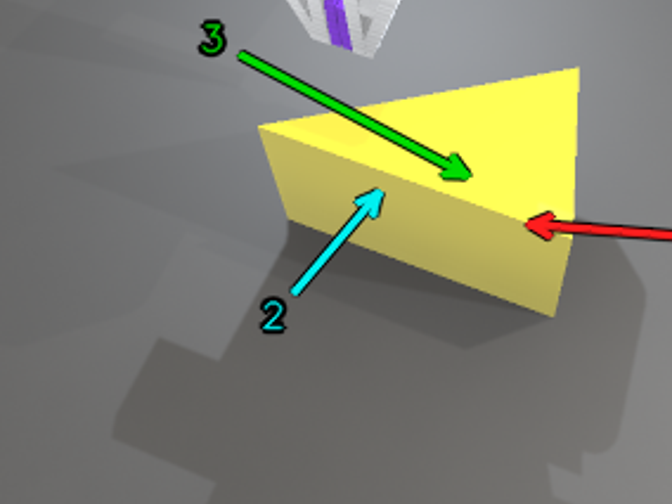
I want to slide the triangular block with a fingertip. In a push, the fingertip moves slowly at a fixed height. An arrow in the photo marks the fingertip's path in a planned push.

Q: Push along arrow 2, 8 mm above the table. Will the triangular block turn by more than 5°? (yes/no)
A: yes
